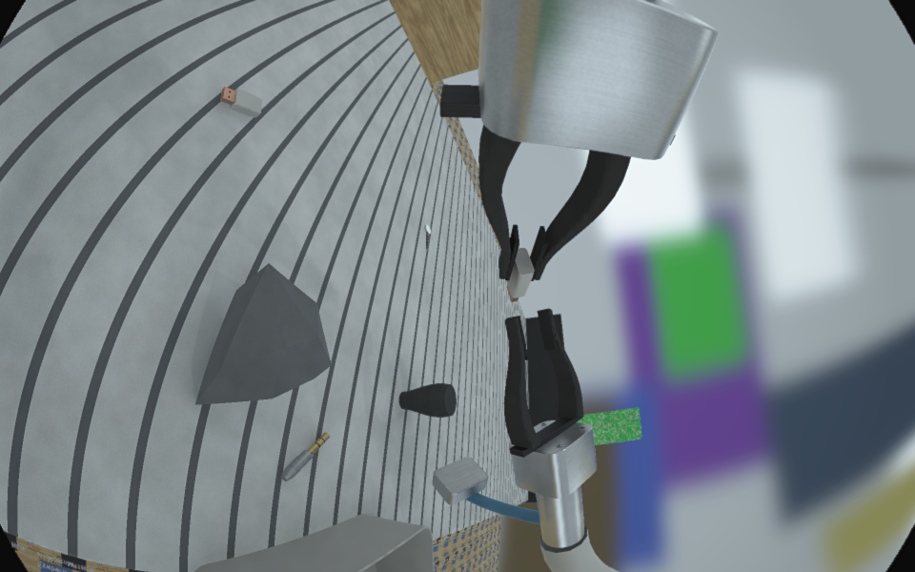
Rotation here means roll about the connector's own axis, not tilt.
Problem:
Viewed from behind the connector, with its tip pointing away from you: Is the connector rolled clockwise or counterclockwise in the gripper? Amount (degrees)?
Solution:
13° counterclockwise
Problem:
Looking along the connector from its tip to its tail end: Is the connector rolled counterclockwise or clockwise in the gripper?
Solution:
clockwise
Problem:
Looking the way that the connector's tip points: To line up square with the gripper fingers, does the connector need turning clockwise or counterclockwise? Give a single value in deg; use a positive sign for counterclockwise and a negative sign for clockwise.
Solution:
-13
